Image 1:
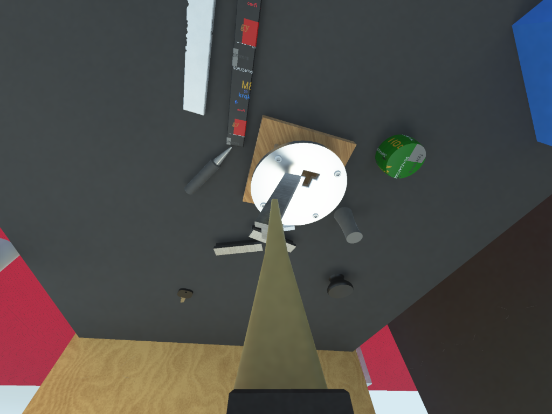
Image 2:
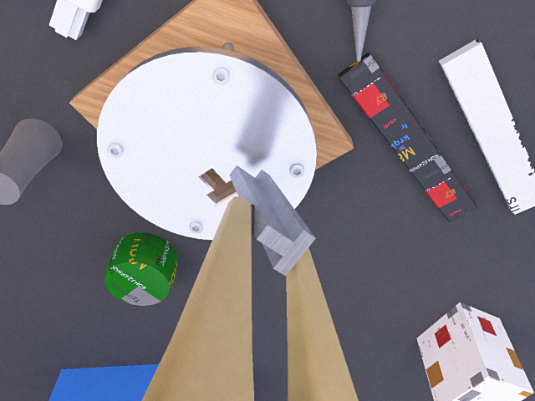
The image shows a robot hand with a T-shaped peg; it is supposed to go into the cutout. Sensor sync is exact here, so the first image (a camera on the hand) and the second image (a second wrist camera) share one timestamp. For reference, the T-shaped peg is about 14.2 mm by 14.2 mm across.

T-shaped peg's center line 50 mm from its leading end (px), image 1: [273, 216]
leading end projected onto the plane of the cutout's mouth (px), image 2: [247, 166]
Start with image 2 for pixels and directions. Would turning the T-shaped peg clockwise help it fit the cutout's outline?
Yes.
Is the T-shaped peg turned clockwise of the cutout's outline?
No.
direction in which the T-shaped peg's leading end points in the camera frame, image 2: [-0.19, -0.32, 0.93]
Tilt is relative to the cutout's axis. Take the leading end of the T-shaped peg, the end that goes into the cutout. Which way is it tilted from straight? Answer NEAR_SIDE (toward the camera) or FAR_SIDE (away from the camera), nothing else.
FAR_SIDE
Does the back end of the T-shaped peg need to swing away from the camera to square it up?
Yes
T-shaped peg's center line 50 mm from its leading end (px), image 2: [270, 223]
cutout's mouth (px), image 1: [308, 179]
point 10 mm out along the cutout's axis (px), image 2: [215, 198]
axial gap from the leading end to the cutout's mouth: 9.6 mm
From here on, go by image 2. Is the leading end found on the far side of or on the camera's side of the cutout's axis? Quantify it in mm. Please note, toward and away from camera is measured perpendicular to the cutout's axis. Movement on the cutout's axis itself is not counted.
camera's side, 12.3 mm
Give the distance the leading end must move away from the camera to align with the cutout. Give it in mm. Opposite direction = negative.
+12.3
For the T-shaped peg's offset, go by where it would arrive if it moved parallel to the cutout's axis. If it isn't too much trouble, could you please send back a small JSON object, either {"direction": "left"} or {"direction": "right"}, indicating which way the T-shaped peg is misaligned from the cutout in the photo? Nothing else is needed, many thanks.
{"direction": "right"}
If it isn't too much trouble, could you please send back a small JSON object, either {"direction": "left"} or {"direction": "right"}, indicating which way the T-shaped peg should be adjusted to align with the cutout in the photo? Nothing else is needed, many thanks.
{"direction": "left"}
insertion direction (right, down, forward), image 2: [0.02, -0.61, 0.79]
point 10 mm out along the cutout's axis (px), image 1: [310, 185]
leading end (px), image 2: [246, 179]
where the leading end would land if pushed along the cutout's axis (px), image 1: [291, 175]
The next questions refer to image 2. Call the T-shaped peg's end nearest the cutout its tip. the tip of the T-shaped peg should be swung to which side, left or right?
right
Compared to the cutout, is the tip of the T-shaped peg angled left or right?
Left.
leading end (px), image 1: [292, 181]
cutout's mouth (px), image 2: [217, 185]
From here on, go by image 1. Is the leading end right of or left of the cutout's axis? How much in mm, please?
left, 14.3 mm
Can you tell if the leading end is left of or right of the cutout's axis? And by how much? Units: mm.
left, 14.3 mm
